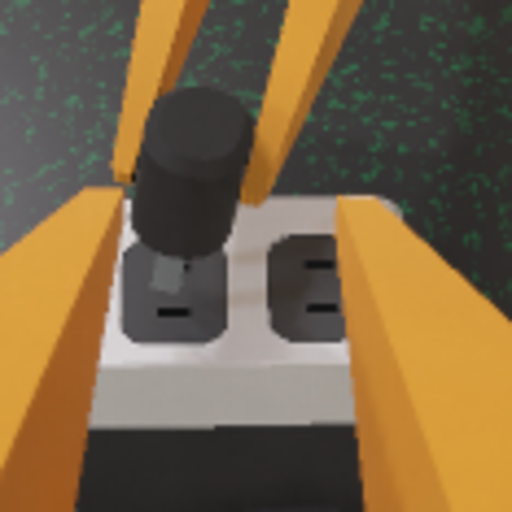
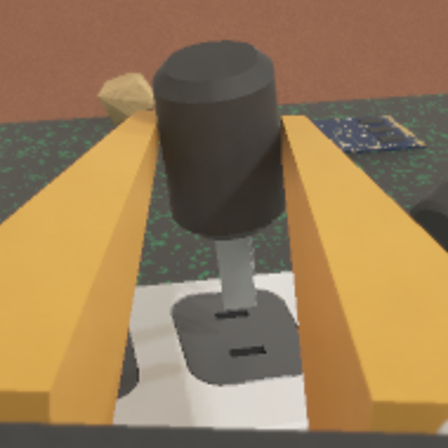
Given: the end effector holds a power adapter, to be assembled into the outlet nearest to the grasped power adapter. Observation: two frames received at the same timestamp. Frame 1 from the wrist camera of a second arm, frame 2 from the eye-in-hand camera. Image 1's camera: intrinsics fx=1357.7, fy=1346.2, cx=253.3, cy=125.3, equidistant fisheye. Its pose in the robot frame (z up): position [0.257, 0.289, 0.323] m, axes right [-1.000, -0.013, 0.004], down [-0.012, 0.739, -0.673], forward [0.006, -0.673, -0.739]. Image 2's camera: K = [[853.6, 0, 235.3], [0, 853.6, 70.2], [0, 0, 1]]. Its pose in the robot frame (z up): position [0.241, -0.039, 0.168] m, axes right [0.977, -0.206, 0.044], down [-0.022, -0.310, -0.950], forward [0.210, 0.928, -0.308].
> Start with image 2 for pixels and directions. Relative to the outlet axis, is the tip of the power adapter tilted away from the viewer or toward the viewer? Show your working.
If it were straight, the power adapter would be seen about 58° from end-on
It's seen about 55° from end-on
Its upper end leans 58 - 55 = 3° toward the viewer, so its tip points away from the viewer
Answer: away
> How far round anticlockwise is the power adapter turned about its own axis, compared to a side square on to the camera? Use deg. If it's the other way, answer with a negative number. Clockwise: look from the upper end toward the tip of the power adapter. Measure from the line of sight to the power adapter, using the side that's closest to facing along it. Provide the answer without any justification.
-4
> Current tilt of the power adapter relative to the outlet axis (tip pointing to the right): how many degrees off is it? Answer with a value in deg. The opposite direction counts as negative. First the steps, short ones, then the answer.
Tip at x=240, y=287
30 mm back along its center line: x=223, y=155
If it were straight, that would be at x=247, y=150
The difference has a component of 23.7 px to the left
At about 5.26 px/mm, that's 23.7 / 5.26 = 4.5 mm
Its upper end leans asin(4.5 / 30) = 9° that way, so its tip points to the right
Answer: 9
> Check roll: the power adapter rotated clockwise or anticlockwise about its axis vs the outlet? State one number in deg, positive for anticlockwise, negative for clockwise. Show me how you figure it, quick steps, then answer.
Across its tip, its midline runs from x=224, y=289 to x=255, y=286
Matched to the outlet, that would run from x=225, y=291 to x=255, y=284
So it's rolled about 14° clockwise
Answer: -14
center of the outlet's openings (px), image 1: x=174, y=289
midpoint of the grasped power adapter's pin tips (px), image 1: x=172, y=268
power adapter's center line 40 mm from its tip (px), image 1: x=195, y=152
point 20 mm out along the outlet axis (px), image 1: x=170, y=237
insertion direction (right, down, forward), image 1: [0.00, 0.67, 0.74]
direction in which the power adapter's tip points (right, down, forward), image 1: [-0.16, 0.68, 0.72]
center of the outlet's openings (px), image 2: x=239, y=332
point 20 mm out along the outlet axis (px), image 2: x=244, y=245
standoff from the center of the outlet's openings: 9.7 mm
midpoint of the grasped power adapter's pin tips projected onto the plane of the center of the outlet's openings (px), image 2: x=238, y=329
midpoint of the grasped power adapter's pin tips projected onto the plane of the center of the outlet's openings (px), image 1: x=173, y=293
